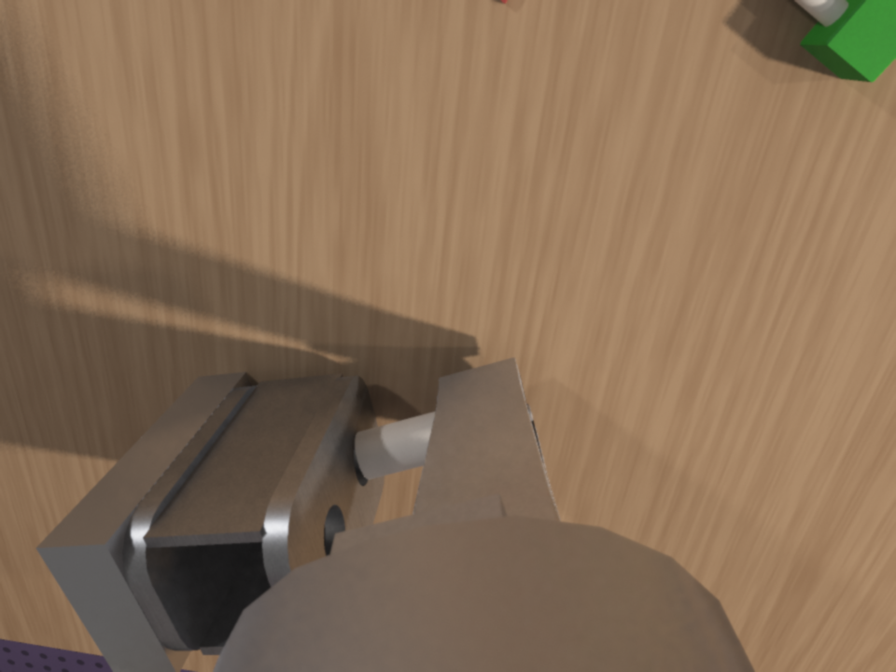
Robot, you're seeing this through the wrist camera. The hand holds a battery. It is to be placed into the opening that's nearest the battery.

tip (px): (363,455)
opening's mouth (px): (362,460)
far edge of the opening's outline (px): (370,459)
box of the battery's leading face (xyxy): [353, 432, 372, 479]
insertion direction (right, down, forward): [-0.98, 0.11, 0.16]
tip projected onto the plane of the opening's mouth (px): (359,456)
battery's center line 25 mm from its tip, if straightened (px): (445,449)
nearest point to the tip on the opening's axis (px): (366,460)
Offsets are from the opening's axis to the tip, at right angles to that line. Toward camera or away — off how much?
3 mm toward the camera.
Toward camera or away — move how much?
3 mm away from the camera.
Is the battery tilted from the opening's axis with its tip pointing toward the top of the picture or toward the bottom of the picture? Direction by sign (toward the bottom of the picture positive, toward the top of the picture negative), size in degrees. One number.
10
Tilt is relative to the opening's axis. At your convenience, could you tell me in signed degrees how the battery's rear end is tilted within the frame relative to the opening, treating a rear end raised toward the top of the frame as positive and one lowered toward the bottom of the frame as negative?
+10°
